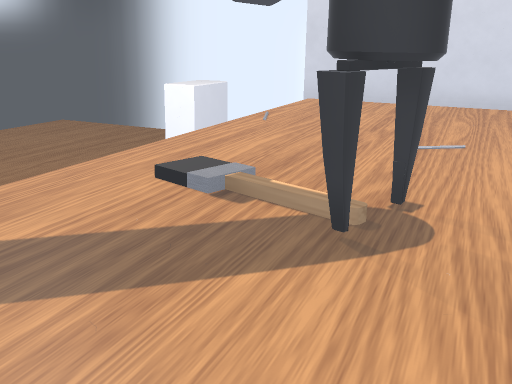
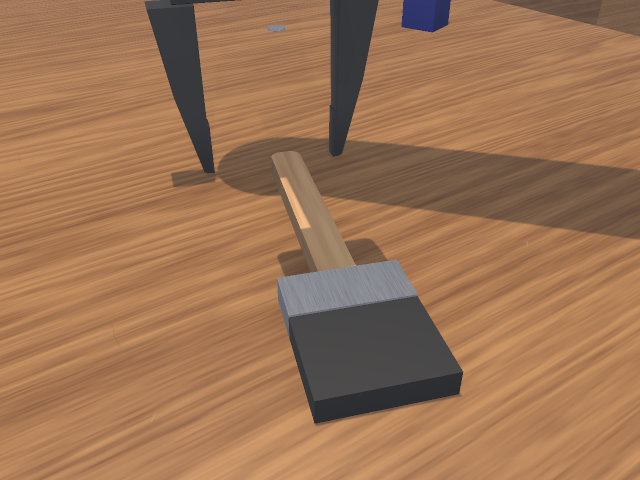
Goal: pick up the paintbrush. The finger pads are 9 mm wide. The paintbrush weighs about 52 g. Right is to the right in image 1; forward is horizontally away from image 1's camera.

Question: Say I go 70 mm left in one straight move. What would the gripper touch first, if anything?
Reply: The paintbrush
